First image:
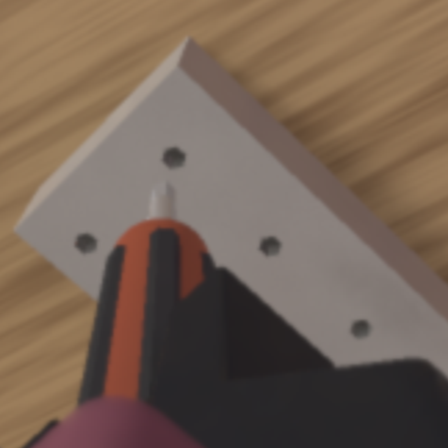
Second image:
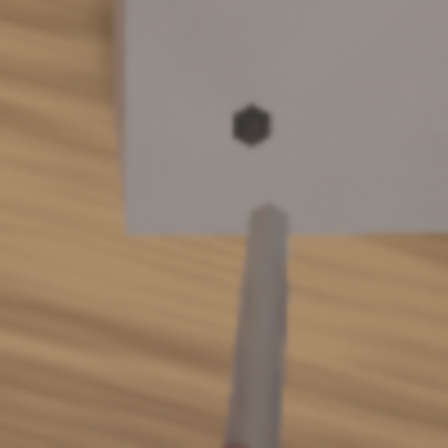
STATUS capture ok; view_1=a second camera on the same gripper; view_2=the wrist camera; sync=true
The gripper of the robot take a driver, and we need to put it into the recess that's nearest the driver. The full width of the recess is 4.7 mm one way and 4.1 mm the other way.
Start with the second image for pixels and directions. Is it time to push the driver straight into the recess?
Not yet. Tilt the driver's rear end 11° to the right, pivoting on its tip. Move the driver 1 mm to the right. Then slide it straight in.
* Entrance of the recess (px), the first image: x=174, y=157
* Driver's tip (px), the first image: x=163, y=192
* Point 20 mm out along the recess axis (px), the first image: x=160, y=199
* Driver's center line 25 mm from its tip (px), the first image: x=161, y=233
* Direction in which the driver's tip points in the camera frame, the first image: [-0.11, -0.24, 0.97]
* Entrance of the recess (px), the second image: x=251, y=125
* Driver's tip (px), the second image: x=269, y=222
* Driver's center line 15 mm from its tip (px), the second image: x=262, y=318
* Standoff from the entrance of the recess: 19 mm
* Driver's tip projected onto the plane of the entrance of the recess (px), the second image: x=244, y=128
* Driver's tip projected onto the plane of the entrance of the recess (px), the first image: x=175, y=154
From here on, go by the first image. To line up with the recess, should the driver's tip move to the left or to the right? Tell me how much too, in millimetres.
0 mm
